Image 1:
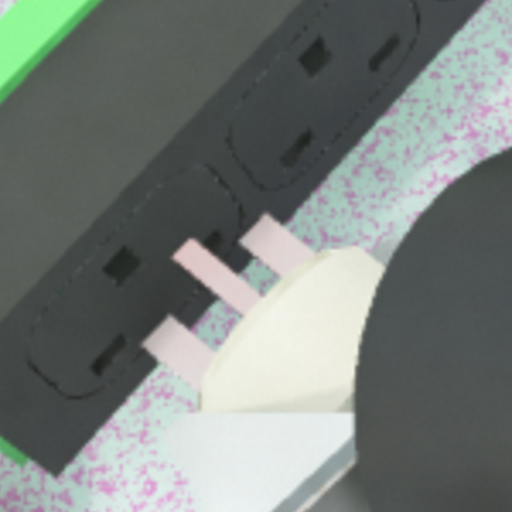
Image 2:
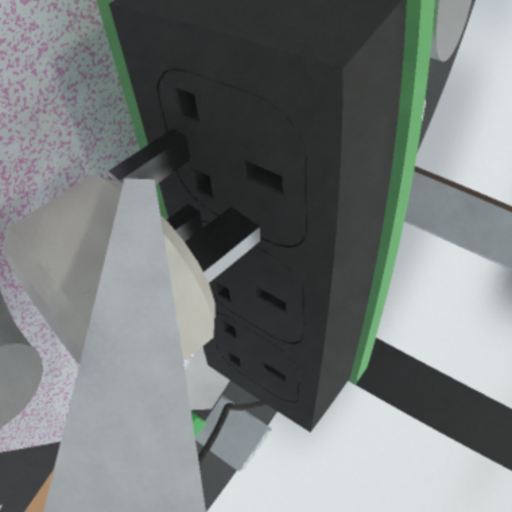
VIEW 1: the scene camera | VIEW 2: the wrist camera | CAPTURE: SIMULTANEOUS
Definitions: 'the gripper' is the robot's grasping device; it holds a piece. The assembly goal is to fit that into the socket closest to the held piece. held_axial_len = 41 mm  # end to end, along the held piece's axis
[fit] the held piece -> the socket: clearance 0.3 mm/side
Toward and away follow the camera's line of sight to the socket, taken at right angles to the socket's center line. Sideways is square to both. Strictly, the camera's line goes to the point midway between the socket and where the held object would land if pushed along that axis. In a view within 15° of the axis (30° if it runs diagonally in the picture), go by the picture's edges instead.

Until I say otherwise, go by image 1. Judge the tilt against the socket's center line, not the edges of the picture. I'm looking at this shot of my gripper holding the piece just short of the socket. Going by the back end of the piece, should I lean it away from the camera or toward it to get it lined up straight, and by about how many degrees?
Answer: Toward the camera, 9°

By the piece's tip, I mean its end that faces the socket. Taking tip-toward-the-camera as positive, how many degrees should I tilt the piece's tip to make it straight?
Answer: -9 degrees

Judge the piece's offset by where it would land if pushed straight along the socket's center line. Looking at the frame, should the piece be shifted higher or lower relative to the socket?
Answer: Lower

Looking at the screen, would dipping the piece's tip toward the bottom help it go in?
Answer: Yes

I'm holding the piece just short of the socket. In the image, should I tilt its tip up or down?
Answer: Down

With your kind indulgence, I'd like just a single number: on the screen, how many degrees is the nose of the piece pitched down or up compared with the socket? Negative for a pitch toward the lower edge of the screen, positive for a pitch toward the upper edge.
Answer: +2°
